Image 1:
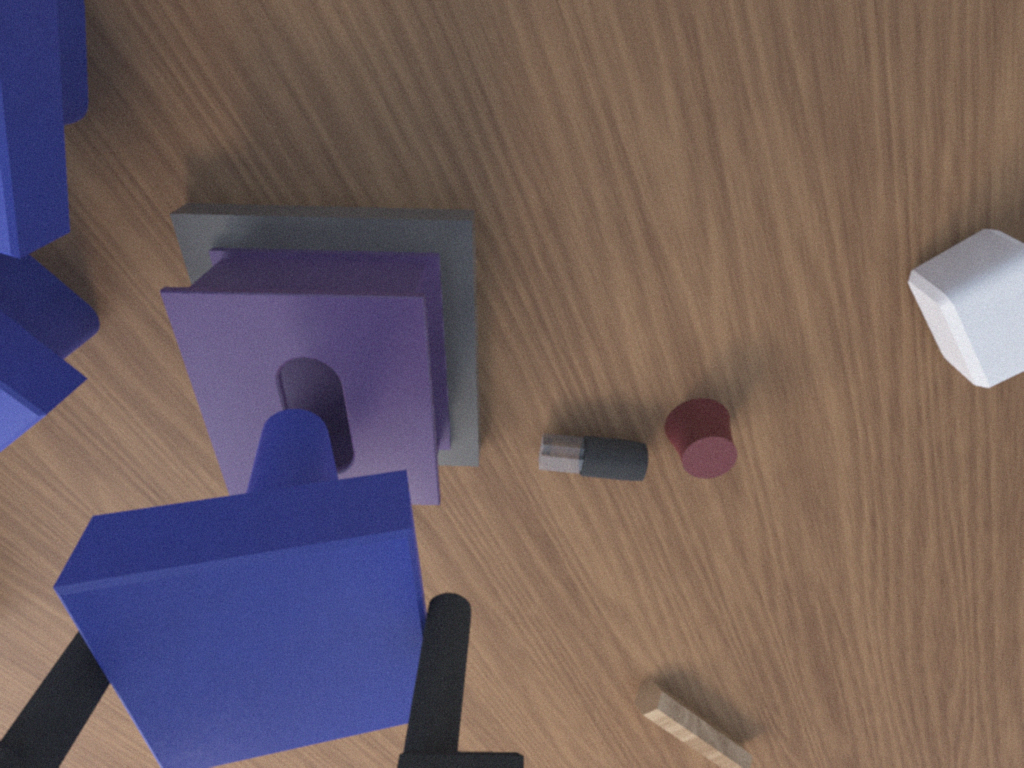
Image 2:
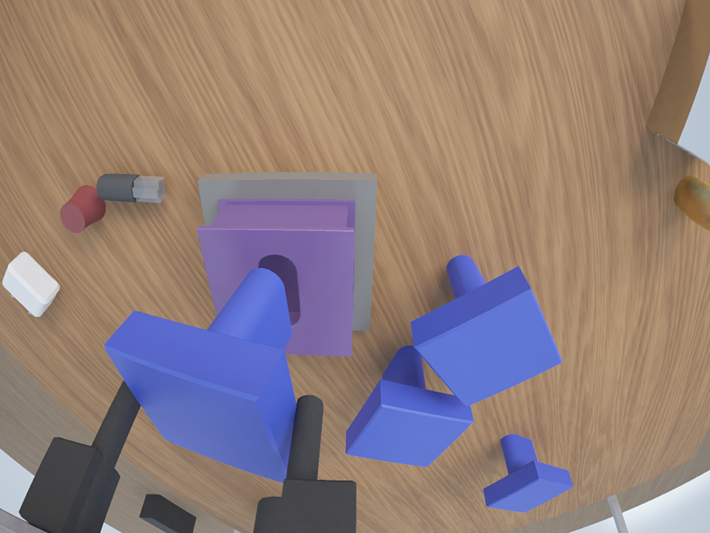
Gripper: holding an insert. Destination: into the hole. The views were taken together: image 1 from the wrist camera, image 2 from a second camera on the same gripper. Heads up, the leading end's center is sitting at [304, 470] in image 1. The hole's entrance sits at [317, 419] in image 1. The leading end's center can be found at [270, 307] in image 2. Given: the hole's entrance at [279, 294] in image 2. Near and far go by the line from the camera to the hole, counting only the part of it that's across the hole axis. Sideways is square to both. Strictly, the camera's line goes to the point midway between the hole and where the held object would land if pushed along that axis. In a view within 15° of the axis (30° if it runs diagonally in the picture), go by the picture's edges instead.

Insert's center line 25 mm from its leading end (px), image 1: [295, 537]
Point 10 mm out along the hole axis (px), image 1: [305, 442]
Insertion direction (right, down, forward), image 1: [0.02, -0.55, 0.83]
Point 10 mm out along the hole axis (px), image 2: [275, 308]
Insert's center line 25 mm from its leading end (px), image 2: [242, 351]
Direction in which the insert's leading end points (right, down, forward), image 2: [0.26, -0.58, 0.78]
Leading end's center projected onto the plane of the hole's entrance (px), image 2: [277, 284]
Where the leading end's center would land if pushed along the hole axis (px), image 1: [321, 434]
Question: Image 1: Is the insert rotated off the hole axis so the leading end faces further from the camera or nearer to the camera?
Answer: Further
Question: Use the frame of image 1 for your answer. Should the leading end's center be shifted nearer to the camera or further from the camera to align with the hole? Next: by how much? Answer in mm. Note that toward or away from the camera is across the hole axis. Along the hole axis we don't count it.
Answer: 4.5 mm nearer
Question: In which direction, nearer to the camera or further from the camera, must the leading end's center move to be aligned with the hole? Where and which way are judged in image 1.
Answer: Nearer
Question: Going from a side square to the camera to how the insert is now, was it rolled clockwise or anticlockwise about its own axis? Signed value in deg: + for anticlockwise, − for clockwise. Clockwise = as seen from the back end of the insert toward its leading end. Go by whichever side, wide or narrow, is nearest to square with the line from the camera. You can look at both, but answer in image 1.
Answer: 17
